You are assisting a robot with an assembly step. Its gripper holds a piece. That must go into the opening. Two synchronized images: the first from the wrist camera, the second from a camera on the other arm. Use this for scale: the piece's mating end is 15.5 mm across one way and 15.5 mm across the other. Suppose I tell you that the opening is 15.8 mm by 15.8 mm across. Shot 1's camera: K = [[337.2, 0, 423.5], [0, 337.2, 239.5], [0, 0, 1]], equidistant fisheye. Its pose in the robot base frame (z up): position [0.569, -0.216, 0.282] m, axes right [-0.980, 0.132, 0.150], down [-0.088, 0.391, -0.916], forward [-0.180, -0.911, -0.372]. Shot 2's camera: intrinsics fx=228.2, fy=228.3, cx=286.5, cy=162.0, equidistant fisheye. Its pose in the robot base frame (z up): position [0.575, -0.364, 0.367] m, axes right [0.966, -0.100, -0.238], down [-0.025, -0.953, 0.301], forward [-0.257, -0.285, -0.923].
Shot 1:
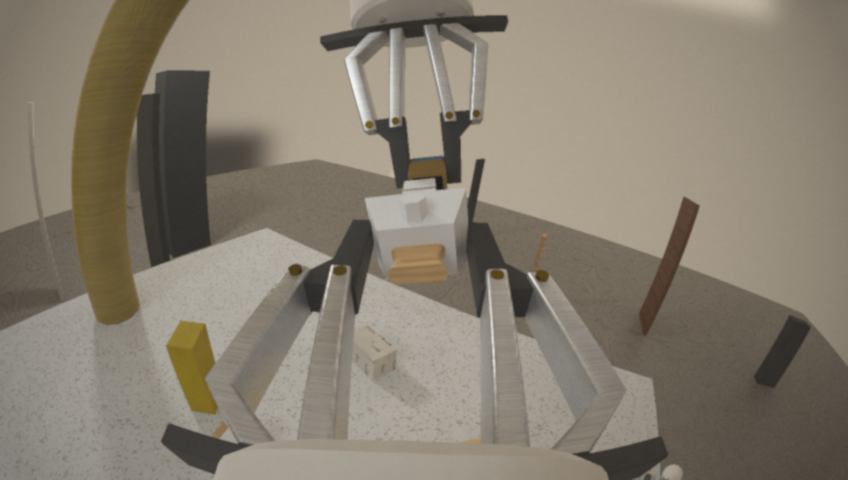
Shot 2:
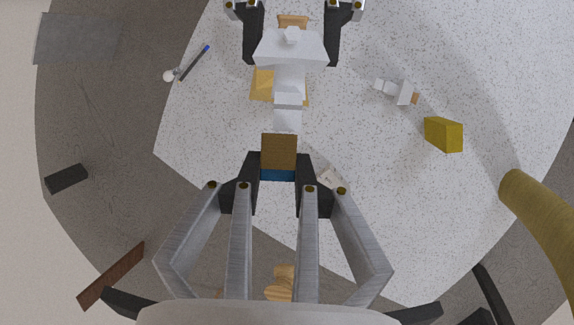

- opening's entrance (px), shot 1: [428, 190]
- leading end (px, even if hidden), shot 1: [421, 193]
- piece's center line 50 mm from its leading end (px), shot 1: [419, 242]
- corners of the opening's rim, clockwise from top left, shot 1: [411, 178], [442, 175], [444, 202], [415, 205]
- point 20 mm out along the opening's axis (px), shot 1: [428, 208]
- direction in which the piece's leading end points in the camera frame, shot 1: [0.01, -0.51, 0.86]
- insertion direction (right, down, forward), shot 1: [0.01, -0.54, 0.84]
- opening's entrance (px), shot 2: [279, 133]
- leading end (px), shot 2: [286, 130]
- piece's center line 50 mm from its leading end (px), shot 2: [291, 48]
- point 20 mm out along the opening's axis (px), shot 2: [281, 99]
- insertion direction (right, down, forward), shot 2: [-0.05, 0.99, 0.13]
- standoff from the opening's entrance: 0.18 cm
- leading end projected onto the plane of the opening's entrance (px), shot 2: [286, 133]
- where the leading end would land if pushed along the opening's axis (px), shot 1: [421, 191]

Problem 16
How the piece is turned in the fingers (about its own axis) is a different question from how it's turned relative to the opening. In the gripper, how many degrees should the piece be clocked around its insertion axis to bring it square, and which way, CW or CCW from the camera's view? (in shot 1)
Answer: 8° CW

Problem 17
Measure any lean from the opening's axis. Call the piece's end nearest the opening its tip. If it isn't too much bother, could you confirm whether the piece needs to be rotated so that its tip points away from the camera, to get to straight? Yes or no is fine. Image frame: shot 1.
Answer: No

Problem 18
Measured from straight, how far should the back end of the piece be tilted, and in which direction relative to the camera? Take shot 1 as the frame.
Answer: 3°, away from the camera
